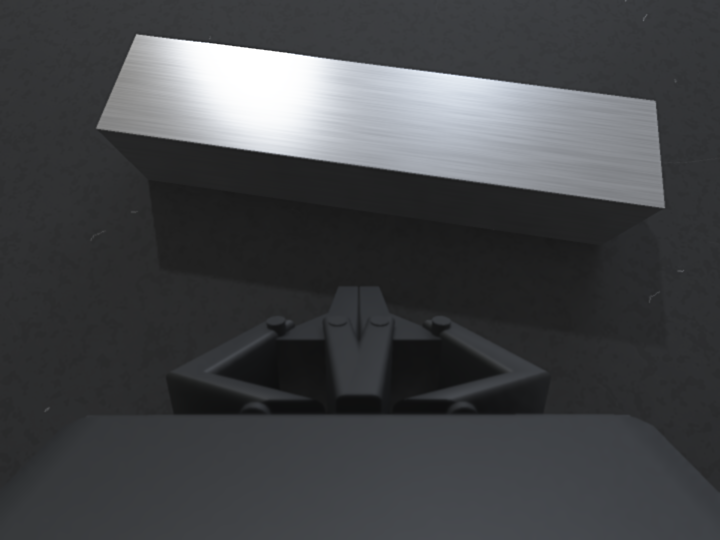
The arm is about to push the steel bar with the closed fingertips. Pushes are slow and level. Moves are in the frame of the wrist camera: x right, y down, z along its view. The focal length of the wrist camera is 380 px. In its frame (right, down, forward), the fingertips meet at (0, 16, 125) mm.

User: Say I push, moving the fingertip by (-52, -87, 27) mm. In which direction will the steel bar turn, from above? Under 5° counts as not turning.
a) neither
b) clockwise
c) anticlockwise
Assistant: b
